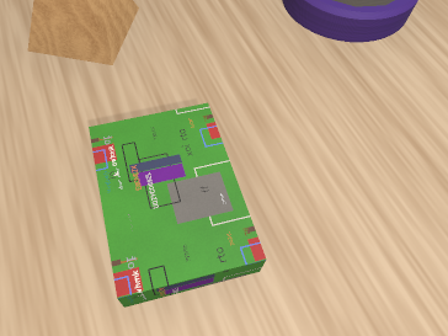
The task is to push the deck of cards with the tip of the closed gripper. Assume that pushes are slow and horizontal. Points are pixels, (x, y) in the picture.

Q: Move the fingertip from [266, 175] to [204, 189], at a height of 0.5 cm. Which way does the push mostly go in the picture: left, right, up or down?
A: left

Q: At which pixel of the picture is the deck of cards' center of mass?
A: [169, 195]

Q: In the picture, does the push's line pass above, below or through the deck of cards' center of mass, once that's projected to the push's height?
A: Through it

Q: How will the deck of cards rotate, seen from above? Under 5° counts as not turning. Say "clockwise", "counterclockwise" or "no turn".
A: no turn
